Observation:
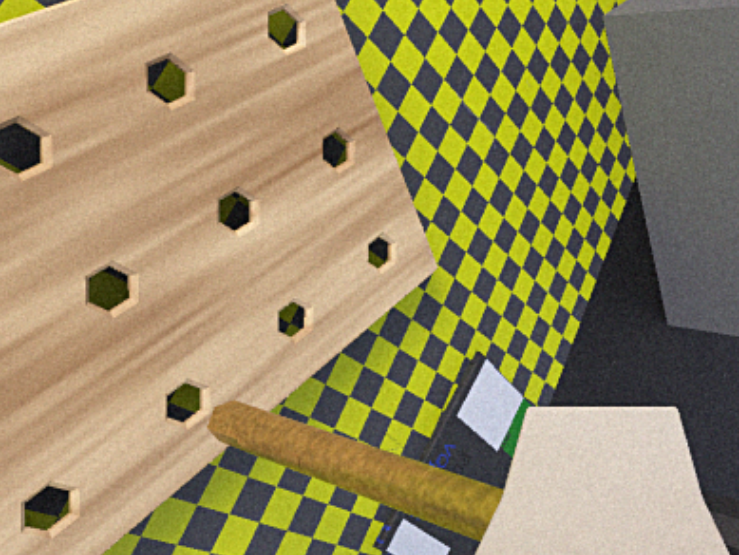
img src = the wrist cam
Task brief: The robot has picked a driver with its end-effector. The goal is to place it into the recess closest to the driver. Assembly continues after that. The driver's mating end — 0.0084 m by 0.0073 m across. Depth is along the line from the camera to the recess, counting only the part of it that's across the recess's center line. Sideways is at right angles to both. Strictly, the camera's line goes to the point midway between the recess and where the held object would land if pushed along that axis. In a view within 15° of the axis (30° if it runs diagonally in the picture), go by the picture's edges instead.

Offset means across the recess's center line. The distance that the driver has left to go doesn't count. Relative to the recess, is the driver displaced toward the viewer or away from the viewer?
Away from the viewer
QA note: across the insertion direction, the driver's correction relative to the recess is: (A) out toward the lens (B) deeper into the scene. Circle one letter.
A
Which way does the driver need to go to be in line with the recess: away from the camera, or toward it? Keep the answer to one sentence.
It needs to go toward the camera.
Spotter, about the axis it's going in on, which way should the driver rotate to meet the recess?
Counterclockwise
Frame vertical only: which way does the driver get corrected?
Toward the top
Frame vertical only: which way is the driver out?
Toward the bottom
